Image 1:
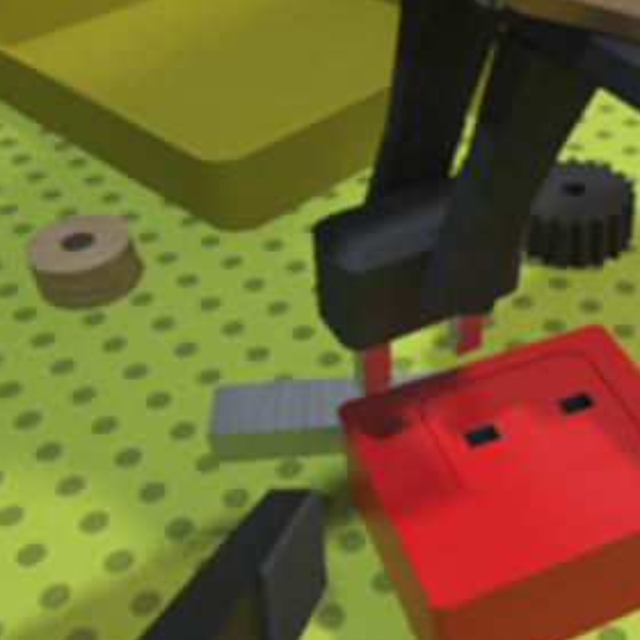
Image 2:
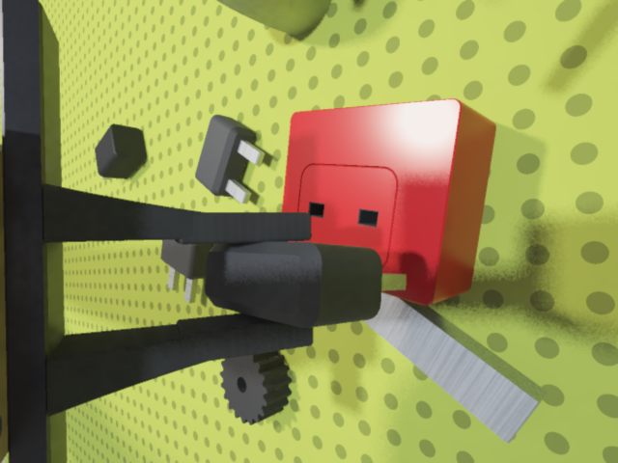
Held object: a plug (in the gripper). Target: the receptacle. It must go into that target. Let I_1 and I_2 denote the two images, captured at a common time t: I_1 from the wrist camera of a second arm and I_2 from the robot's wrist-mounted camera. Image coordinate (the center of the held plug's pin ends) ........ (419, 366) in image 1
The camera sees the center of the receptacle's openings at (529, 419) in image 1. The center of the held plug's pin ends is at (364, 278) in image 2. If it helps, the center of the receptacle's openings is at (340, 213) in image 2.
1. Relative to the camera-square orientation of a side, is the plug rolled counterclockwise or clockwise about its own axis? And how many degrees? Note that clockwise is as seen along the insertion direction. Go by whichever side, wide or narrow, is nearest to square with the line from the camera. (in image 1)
Counterclockwise, 32°
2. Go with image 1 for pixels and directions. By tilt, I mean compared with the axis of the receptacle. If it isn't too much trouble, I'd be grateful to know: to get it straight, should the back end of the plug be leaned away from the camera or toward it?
Away
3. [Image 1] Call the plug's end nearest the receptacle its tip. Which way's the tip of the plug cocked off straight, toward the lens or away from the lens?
Away
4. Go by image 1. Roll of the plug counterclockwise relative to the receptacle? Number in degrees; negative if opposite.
10
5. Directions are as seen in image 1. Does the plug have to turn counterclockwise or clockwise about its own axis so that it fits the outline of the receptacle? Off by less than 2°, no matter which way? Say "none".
Clockwise
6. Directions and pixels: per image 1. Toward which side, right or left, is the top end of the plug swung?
right
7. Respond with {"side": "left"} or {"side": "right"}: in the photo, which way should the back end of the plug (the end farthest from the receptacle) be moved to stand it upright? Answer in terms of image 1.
{"side": "left"}
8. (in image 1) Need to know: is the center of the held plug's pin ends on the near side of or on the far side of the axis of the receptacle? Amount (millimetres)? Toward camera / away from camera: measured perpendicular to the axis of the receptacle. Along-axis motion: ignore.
Far side, 10 mm
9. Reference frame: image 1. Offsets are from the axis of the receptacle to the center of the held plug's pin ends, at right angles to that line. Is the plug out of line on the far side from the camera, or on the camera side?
On the far side from the camera, 10 mm.
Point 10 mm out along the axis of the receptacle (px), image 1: (529, 384)
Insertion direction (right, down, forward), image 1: [-0.02, 0.74, 0.67]
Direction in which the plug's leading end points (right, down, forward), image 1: [-0.12, 0.70, 0.71]
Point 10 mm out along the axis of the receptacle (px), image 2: (320, 212)
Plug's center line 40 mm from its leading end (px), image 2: (253, 278)
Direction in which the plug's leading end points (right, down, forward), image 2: [0.71, 0.08, 0.70]
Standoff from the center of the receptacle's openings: 8 mm
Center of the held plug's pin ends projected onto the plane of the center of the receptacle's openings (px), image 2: (378, 275)
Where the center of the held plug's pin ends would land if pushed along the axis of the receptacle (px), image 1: (422, 392)
